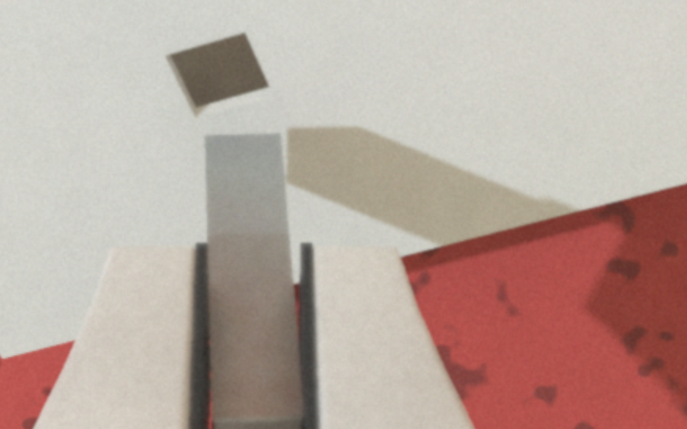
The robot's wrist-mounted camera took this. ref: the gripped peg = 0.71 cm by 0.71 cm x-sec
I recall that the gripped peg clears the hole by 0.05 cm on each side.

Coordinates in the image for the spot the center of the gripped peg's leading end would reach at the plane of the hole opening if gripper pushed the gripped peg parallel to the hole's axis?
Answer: x=243, y=122
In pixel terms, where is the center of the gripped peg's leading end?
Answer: x=242, y=161
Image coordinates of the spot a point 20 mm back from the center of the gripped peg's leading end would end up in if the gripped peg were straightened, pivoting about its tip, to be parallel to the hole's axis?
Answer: x=241, y=315
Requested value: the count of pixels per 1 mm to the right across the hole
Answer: 10.5
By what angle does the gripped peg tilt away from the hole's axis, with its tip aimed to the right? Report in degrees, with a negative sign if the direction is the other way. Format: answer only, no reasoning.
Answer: -2.4
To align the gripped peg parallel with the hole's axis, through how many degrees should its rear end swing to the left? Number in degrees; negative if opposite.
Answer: 2.4
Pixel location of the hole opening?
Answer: x=219, y=76
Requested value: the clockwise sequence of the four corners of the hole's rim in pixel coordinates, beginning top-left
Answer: x=164, y=55, x=245, y=32, x=273, y=96, x=195, y=118
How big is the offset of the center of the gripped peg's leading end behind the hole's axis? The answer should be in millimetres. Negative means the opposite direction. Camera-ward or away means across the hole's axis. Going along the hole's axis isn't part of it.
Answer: 5.6
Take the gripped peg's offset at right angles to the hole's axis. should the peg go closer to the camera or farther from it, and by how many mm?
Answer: closer to the camera, 5.6 mm
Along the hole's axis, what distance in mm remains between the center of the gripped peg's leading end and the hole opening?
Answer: 5.8 mm
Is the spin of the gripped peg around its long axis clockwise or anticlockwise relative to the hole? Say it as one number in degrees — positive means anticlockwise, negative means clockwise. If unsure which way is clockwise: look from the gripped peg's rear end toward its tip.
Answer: -19.8
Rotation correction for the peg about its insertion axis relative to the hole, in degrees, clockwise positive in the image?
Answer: -19.8
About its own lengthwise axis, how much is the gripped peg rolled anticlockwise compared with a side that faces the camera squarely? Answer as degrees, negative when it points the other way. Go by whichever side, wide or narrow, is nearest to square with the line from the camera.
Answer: -2.1
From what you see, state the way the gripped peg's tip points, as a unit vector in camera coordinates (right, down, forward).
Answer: [-0.04, -0.59, 0.80]
